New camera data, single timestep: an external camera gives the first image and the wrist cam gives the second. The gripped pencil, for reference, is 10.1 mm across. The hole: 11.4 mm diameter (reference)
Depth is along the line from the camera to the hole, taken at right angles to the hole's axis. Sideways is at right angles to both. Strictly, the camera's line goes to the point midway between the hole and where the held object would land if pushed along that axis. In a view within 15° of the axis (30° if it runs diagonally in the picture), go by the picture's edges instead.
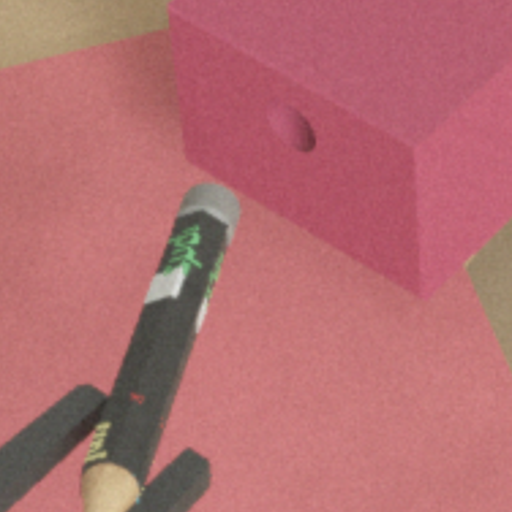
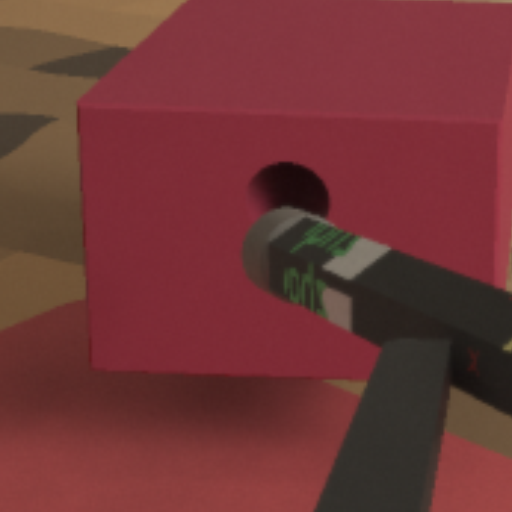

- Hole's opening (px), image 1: (290, 125)
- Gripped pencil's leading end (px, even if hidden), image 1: (212, 204)
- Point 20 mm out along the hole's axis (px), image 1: (214, 194)
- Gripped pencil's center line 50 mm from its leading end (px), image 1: (147, 384)
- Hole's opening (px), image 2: (287, 201)
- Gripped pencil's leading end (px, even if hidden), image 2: (281, 249)
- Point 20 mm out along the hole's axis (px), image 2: (255, 264)
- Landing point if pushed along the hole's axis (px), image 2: (318, 173)
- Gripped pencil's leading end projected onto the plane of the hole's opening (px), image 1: (307, 119)
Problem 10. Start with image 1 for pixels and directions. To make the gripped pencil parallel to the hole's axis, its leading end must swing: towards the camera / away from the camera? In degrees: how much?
Towards, 30°
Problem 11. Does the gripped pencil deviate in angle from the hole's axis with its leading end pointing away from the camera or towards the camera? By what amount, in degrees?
Away, 30°
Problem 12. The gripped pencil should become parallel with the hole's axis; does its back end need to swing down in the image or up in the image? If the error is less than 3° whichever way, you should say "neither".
Up
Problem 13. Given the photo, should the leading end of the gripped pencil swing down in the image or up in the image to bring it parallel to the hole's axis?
Down
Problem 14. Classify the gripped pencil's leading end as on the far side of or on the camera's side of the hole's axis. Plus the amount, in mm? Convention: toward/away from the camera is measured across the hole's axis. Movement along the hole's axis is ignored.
Camera's side, 5.8 mm
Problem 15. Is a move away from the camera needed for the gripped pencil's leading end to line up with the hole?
Yes
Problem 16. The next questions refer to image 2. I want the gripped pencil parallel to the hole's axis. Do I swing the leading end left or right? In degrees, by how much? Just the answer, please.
Right, 20°
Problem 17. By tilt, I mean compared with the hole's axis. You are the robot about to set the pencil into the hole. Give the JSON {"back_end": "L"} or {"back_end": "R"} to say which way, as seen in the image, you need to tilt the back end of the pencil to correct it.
{"back_end": "L"}
